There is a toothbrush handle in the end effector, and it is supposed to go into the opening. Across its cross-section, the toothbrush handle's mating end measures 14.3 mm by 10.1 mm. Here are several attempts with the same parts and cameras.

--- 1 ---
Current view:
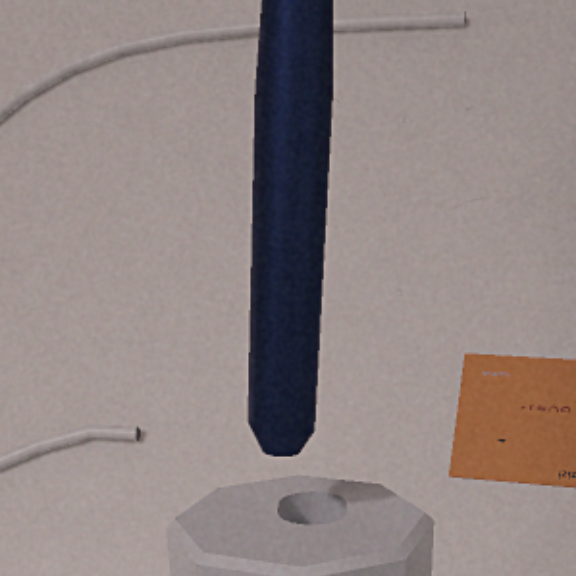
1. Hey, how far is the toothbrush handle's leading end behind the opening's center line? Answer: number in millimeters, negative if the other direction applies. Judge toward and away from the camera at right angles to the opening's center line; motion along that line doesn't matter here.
-4.8
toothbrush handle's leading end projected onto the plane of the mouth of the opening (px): (282, 518)

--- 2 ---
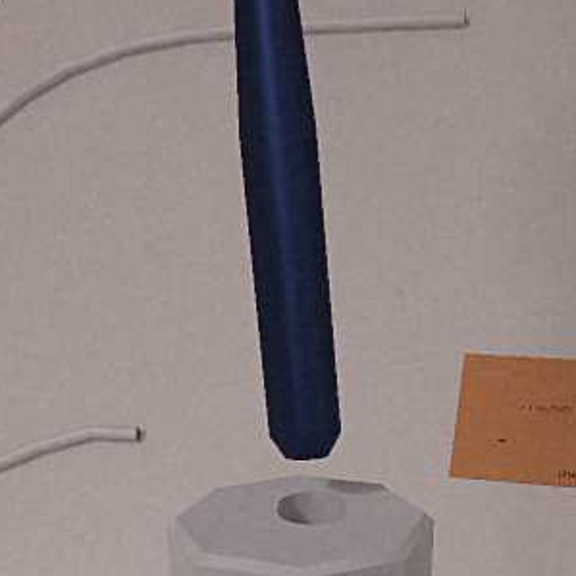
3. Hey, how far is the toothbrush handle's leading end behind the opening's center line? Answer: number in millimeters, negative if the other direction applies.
1.7
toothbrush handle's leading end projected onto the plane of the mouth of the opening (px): (307, 504)

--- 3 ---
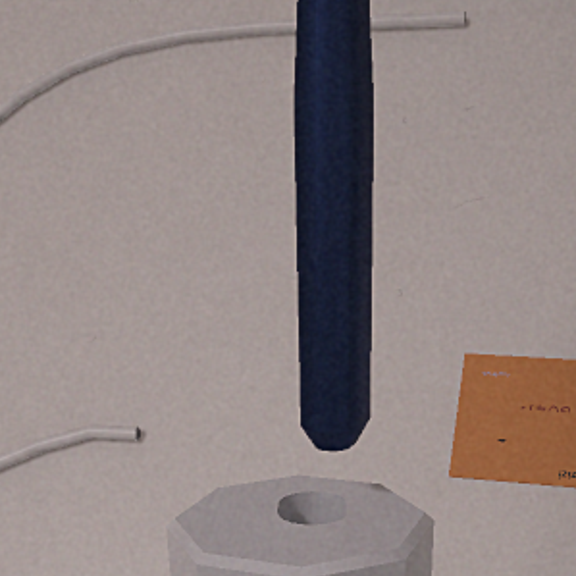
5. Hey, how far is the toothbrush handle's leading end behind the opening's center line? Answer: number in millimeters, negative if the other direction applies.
1.5
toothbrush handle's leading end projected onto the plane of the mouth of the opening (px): (336, 504)

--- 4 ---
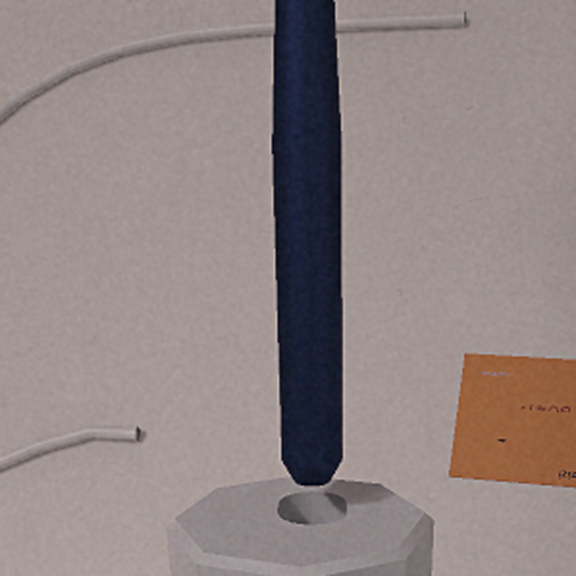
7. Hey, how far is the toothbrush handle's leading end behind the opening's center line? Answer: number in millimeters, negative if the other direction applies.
0.0
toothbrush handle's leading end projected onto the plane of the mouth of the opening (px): (312, 507)

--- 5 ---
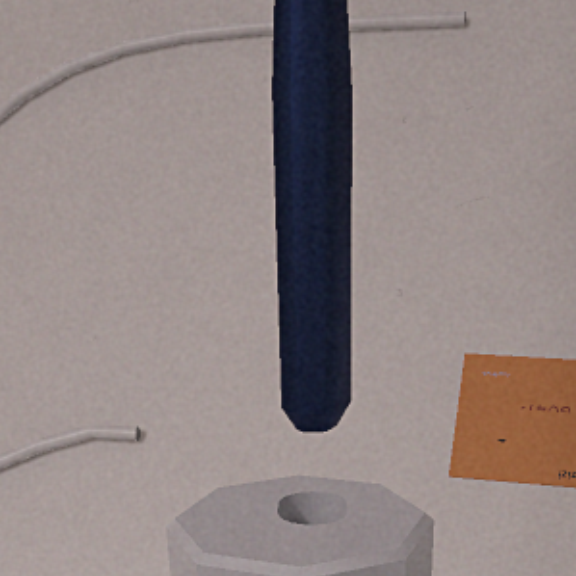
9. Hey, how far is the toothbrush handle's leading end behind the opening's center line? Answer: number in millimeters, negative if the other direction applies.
5.3
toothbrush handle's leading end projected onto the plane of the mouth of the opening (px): (317, 496)

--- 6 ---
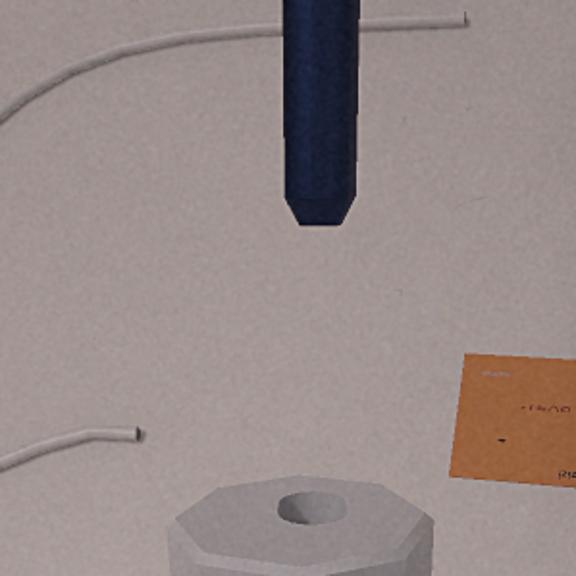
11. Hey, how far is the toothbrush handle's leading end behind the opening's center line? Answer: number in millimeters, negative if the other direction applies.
2.9
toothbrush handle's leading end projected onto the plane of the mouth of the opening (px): (323, 501)
